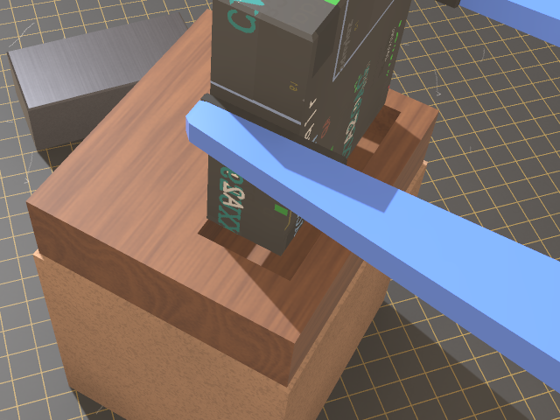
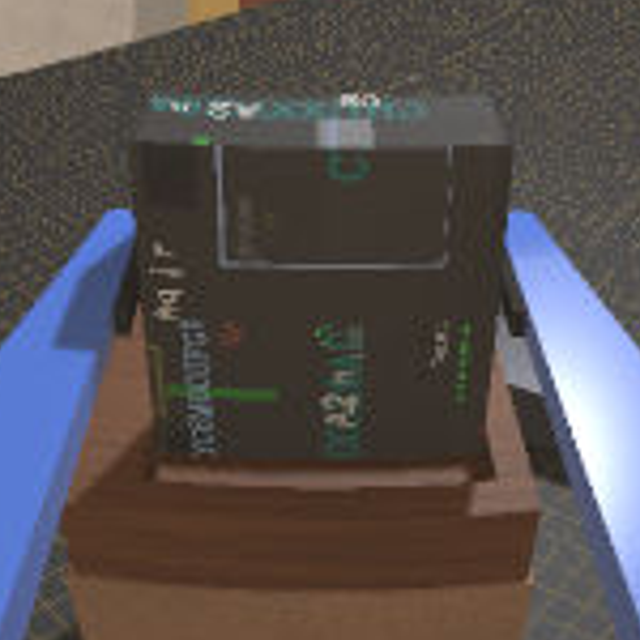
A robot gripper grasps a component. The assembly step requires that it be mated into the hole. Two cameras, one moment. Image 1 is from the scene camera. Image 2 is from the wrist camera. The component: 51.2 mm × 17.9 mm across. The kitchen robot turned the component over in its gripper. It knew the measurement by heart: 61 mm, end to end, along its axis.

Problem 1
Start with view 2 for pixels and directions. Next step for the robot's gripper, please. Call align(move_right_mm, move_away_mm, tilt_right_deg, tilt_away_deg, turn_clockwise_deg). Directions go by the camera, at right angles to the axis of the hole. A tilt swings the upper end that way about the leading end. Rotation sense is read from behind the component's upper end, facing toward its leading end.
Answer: align(0.0, -1.4, 0, 1, 0)

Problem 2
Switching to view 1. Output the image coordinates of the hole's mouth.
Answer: (305, 169)

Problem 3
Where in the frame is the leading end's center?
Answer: (300, 159)

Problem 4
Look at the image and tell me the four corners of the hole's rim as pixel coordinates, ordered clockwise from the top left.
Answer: (318, 75), (401, 112), (290, 280), (197, 233)

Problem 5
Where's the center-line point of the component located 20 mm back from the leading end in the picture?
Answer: (310, 97)

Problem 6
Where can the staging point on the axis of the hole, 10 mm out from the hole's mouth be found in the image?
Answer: (309, 140)

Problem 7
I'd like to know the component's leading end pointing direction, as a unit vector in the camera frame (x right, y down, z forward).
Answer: [-0.08, 0.59, 0.80]

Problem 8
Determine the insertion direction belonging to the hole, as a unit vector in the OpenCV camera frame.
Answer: [-0.07, 0.59, 0.80]

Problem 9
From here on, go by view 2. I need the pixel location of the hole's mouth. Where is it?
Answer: (319, 441)

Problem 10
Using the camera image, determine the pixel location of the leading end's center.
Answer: (319, 426)

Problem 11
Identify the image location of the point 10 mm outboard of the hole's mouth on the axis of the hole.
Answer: (319, 401)

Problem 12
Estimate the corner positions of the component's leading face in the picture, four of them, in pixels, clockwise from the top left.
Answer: (175, 389), (463, 391), (476, 454), (162, 452)

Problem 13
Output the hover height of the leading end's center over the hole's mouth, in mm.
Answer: 2.6

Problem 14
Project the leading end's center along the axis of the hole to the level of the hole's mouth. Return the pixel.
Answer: (319, 436)

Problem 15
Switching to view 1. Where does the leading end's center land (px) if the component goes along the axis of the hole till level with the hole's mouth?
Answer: (299, 166)
